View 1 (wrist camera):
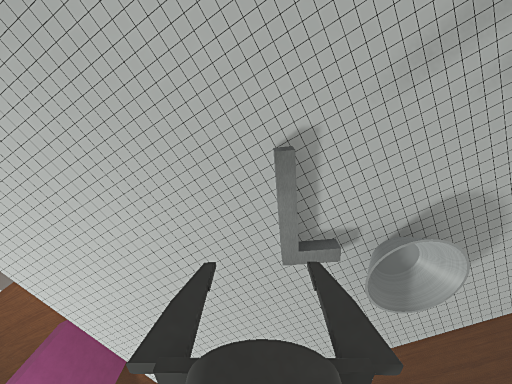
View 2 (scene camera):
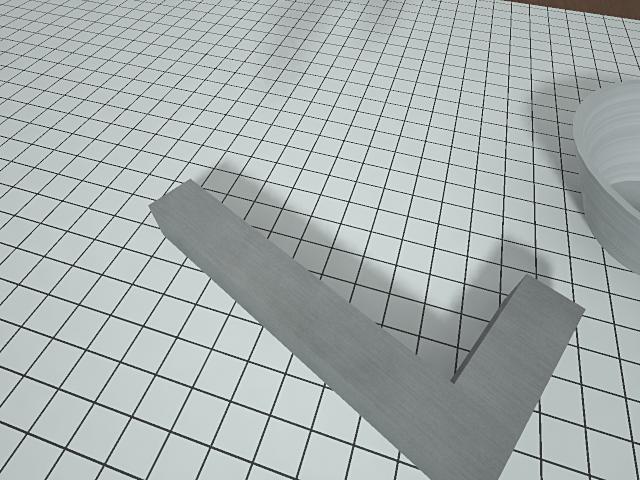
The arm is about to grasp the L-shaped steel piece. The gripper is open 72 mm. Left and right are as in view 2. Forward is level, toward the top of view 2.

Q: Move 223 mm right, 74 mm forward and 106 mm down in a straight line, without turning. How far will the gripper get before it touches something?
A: About 213 mm
